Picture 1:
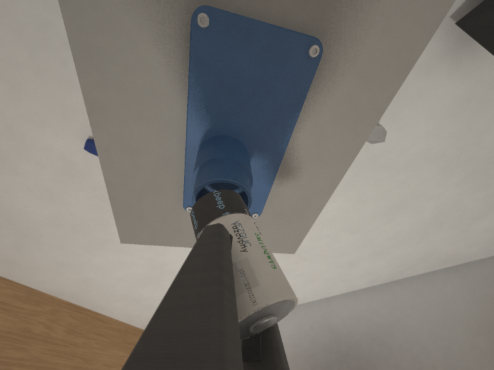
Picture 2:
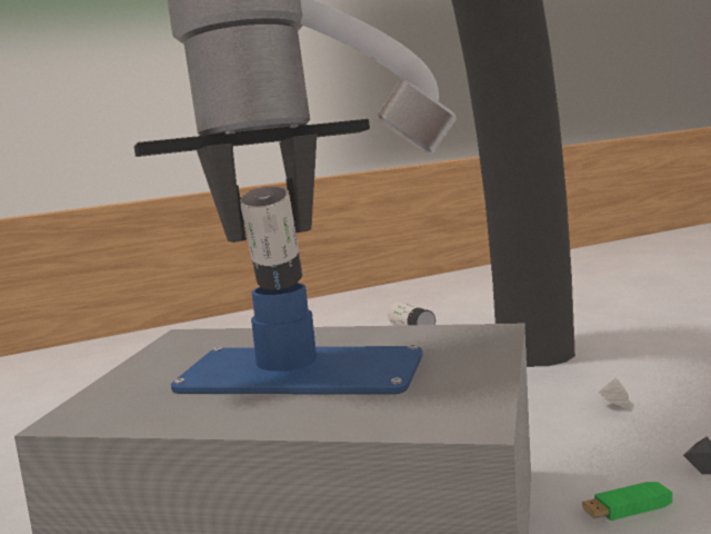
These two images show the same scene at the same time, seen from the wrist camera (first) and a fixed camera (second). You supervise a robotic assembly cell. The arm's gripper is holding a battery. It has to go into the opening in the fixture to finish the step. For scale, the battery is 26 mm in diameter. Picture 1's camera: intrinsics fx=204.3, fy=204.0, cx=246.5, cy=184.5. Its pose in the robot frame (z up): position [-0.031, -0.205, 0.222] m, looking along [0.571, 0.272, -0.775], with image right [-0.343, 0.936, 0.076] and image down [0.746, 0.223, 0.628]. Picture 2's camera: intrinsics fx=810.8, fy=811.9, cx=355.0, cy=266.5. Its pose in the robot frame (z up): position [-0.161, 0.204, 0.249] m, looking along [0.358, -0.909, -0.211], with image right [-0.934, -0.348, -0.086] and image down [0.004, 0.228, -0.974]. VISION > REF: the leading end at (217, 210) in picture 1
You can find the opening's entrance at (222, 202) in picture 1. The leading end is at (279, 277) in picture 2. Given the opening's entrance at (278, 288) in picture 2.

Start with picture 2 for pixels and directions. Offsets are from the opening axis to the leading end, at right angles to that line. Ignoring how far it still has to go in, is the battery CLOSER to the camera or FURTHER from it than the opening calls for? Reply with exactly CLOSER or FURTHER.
FURTHER

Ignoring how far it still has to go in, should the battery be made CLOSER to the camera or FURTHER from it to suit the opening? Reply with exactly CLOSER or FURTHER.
CLOSER

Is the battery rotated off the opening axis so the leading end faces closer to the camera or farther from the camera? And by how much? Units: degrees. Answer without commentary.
Farther, 18 degrees

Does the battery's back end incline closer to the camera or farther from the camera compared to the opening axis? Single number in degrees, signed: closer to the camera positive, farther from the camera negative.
18

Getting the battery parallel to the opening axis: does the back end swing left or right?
Right

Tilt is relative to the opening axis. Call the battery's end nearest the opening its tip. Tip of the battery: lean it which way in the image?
Left
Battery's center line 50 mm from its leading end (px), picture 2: (264, 196)
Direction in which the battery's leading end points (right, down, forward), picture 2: [0.12, 0.86, 0.50]
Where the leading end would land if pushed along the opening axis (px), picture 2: (280, 287)
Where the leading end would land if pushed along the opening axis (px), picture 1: (218, 201)
